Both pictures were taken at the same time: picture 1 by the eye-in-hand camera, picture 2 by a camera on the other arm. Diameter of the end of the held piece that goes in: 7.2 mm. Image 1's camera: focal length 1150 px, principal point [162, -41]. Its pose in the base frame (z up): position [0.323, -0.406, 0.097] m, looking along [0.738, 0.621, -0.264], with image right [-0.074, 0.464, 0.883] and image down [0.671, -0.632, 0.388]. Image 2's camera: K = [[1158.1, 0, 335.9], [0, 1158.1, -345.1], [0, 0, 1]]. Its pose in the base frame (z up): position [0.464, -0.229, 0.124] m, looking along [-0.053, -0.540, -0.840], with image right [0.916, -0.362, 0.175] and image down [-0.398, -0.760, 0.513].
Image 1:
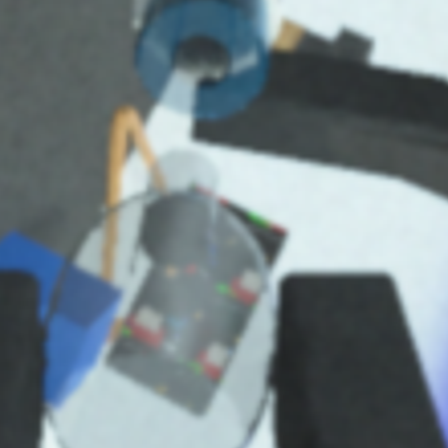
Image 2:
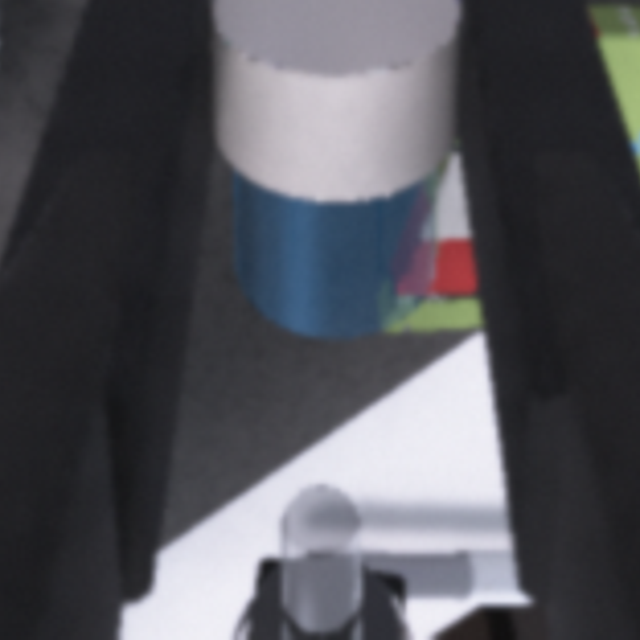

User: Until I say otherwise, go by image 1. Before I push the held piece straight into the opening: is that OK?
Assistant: Not yet. Move the held piece 1.4 mm away from the viewer. Then guide it straight in.
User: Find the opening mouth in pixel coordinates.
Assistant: [200, 61]
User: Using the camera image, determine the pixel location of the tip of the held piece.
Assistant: [184, 176]
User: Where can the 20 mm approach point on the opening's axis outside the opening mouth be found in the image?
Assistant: [189, 148]
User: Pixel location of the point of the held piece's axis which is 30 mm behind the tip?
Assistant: [152, 390]
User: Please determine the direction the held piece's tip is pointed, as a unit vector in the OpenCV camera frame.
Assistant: [0.10, -0.40, 0.91]
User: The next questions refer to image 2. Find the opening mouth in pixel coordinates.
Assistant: [336, 262]
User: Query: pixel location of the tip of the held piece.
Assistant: [320, 519]
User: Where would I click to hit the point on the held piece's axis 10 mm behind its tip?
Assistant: [321, 605]
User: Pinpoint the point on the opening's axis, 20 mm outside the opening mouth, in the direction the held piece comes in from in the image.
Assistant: [336, 454]
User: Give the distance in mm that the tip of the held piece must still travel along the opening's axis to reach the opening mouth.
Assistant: 27.3 mm
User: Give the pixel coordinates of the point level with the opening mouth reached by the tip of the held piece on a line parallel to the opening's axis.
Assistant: [319, 262]
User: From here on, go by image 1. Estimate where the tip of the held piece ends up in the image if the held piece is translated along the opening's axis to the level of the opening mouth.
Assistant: [201, 52]
